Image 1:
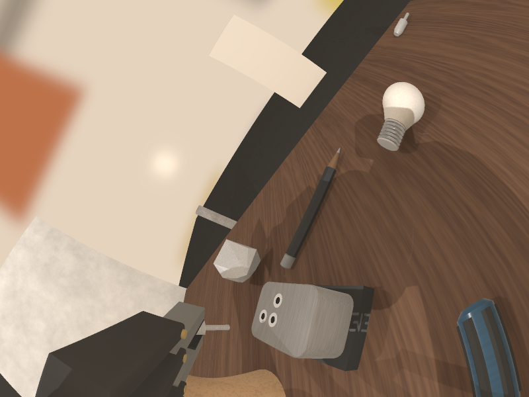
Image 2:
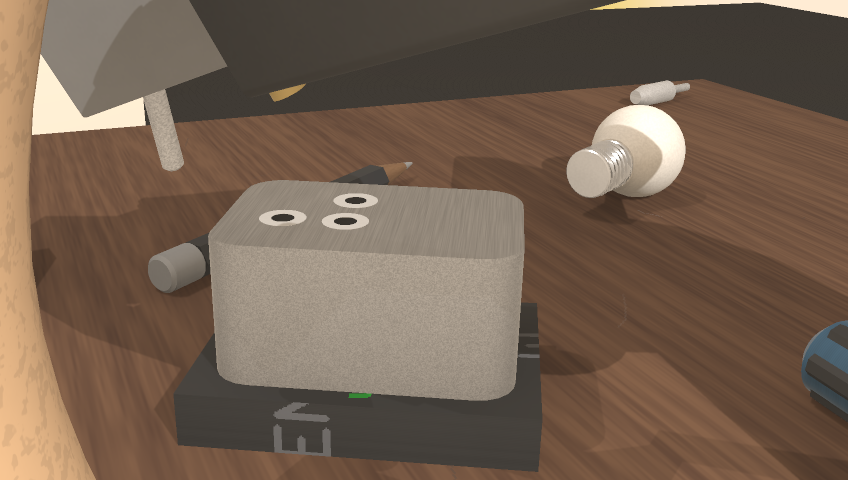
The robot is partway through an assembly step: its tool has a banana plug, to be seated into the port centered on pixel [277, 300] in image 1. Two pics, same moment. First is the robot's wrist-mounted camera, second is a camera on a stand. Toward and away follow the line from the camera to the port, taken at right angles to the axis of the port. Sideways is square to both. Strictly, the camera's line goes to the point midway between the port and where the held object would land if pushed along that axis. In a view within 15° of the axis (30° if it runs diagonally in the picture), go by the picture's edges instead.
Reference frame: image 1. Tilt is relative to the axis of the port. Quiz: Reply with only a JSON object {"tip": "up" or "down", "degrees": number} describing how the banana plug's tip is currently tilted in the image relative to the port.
{"tip": "up", "degrees": 15}

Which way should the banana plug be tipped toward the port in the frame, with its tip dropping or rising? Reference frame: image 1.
dropping

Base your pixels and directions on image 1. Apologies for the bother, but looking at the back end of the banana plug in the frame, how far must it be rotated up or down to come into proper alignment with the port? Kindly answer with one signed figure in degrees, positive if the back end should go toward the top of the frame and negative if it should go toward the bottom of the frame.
+15°

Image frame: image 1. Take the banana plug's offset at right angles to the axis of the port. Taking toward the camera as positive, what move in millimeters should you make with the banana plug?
31.5 mm

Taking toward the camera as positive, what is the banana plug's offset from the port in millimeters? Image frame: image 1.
-31.5 mm

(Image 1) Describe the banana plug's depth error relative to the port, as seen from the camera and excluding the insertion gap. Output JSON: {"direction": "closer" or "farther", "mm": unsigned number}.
{"direction": "farther", "mm": 31.5}

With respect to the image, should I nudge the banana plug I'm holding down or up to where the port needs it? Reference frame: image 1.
up

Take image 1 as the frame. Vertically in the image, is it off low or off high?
Low
